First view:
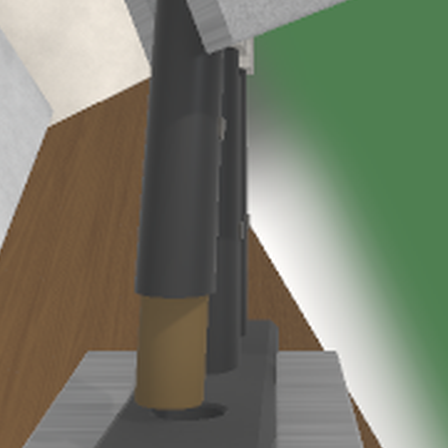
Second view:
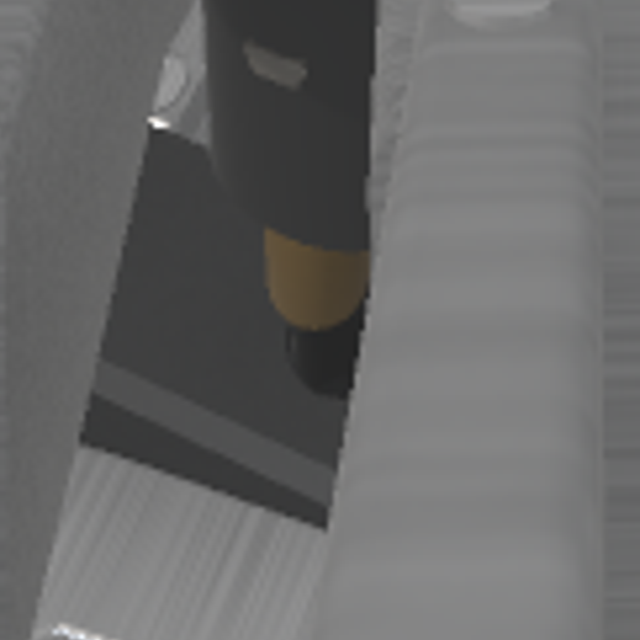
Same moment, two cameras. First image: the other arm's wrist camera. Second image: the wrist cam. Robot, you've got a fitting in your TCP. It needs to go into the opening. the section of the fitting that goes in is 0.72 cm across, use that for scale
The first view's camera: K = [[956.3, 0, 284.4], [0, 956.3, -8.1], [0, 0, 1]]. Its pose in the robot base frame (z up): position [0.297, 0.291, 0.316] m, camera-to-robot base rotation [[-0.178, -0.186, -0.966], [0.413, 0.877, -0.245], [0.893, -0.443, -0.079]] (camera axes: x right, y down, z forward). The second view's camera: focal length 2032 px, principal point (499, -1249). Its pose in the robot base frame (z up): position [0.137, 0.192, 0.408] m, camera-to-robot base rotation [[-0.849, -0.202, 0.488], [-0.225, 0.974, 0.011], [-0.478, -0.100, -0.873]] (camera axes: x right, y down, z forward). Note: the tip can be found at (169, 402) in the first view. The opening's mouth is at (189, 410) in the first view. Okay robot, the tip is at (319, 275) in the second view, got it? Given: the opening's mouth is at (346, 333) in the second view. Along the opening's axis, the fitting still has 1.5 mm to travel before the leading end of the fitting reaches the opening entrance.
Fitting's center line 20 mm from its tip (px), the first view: (179, 204)
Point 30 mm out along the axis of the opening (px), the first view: (194, 126)
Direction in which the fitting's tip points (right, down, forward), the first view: [-0.03, 0.98, -0.20]
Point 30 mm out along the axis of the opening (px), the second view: (334, 31)
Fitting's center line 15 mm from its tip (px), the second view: (311, 138)
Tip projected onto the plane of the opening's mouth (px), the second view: (319, 289)
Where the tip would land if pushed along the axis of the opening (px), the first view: (168, 417)
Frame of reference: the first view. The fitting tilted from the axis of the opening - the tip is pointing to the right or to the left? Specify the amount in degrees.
2.0 degrees left
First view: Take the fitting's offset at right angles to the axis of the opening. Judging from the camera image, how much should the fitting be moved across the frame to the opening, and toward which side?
2.2 mm toward the right
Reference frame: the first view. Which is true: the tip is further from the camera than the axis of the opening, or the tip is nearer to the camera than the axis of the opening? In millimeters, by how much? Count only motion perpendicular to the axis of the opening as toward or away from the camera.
2.8 mm nearer
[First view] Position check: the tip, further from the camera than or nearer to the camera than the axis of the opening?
Nearer
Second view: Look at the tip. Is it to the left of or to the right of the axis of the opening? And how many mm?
1.7 mm left
